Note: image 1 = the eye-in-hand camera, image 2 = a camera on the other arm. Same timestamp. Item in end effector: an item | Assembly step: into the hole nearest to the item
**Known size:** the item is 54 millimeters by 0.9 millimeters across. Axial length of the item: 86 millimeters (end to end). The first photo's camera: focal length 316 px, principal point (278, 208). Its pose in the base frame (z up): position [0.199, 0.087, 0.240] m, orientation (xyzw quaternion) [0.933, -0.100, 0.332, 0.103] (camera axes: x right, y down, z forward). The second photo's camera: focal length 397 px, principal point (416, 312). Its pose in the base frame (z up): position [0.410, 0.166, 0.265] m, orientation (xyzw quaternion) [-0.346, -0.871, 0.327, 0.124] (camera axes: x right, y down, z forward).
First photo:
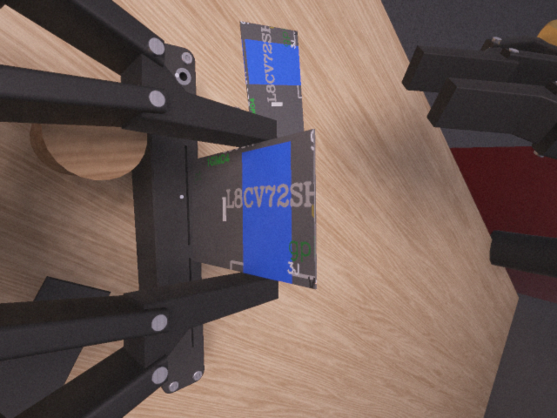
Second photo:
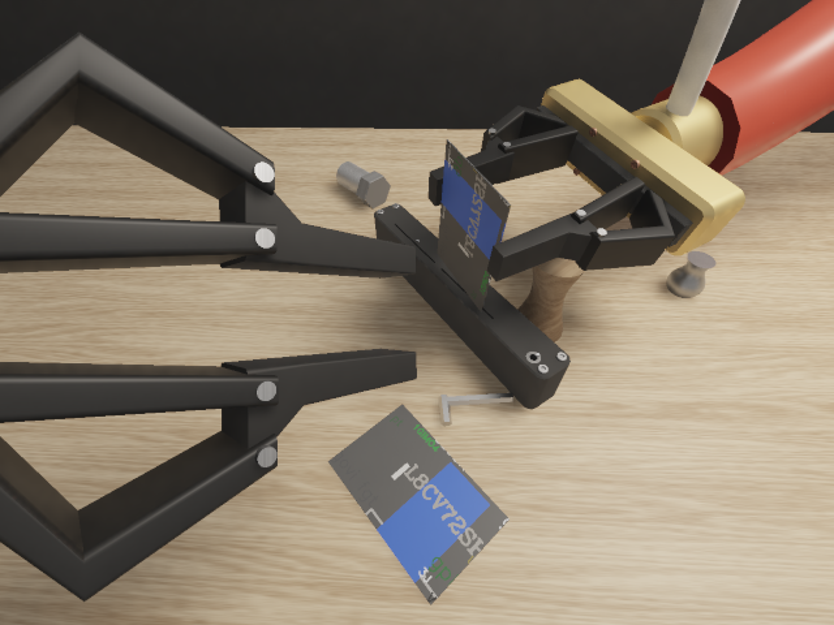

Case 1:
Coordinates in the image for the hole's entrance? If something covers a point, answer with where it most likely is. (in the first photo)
(187, 196)
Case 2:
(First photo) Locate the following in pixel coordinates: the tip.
(193, 210)
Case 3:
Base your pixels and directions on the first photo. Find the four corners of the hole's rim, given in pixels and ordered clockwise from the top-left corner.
(184, 147), (186, 147), (190, 242), (188, 243)
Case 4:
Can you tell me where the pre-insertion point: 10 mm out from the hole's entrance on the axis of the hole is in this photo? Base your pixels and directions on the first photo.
(195, 198)
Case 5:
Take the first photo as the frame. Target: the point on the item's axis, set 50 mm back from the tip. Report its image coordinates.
(250, 209)
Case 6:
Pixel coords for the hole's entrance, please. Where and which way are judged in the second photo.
(465, 292)
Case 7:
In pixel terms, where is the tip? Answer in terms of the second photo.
(458, 281)
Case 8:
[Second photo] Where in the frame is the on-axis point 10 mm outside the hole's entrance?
(467, 281)
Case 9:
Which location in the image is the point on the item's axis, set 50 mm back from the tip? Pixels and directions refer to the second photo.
(467, 225)
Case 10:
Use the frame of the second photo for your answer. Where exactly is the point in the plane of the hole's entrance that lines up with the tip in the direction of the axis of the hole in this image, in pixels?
(458, 286)
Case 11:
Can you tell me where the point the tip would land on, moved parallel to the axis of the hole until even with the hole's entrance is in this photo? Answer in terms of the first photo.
(189, 209)
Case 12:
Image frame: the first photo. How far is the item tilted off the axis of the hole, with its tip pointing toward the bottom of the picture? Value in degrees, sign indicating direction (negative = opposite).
+8
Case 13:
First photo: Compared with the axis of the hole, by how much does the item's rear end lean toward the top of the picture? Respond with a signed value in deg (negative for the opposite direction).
+8
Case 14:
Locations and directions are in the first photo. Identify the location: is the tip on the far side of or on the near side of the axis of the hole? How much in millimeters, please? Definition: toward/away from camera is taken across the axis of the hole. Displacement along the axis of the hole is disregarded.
Far side, 3.0 mm
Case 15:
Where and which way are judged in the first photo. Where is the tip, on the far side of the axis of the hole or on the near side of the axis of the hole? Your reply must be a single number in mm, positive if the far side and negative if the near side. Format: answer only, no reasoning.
+3.0
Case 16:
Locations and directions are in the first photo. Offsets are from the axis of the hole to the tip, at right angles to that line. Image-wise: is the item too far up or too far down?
Too far down
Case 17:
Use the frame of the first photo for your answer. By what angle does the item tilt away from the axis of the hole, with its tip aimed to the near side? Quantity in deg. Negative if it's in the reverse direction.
+1
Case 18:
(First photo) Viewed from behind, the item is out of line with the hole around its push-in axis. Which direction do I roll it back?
Counterclockwise
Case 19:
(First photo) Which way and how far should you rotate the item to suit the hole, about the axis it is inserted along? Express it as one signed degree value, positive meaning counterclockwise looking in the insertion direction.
+5°
